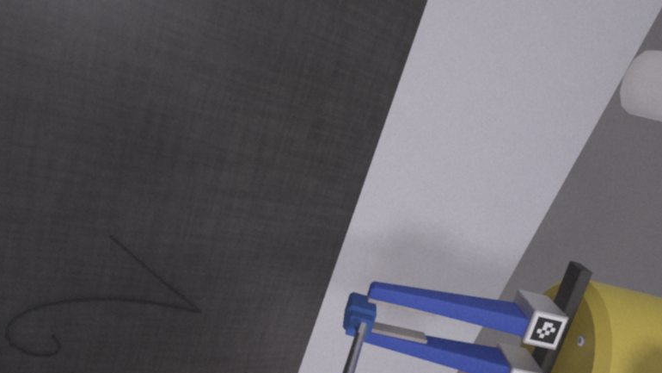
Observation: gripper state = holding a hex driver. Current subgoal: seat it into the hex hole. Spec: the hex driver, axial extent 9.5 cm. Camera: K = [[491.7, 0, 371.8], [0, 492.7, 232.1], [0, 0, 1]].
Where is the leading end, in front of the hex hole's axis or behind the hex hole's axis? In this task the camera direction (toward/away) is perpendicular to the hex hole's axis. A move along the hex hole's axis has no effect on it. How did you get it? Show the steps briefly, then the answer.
Leading end at (362, 326), hex hole at (359, 328)
Gap along the axis ≈ 7.1 mm
Pushed straight in, it lands at (363, 318)
Its miss has a component of 10.1 px toward the viewer
Scale that way ≈ 2.11 px/mm
Offset = 10.1 / 2.11 = 4.8 mm
So: In front
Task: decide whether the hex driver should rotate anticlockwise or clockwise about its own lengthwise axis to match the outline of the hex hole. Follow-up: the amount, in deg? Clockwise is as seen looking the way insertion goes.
Unclear from this view: probably between 13 deg clockwise and 15 deg anticlockwise. A closer look or another angle would help.
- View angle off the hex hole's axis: 27 deg
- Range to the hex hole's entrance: 21.7 cm
